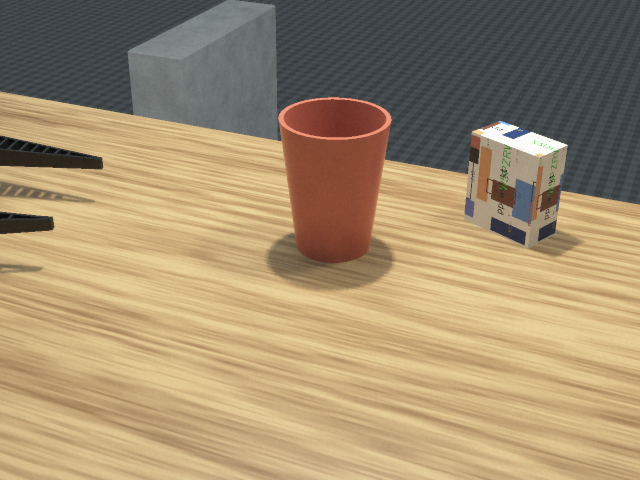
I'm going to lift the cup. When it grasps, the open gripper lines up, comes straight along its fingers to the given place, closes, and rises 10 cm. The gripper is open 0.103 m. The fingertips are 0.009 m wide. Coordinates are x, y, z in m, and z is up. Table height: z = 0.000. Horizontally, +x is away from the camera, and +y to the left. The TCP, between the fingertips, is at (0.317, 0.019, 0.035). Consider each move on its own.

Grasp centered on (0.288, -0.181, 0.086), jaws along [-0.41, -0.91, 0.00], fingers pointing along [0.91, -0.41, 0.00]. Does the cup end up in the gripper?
Yes

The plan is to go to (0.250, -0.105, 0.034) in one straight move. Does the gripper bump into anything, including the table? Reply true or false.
false

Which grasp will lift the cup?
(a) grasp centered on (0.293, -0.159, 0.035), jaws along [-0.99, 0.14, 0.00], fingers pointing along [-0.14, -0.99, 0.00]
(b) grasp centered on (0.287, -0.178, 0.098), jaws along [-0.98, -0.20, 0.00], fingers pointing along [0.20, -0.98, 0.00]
(b)

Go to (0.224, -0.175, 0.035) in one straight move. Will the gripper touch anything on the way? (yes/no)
yes

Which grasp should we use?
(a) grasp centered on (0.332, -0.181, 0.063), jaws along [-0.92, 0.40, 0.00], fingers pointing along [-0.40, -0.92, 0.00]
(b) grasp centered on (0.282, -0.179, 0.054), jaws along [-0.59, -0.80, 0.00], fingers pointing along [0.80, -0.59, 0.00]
(b)
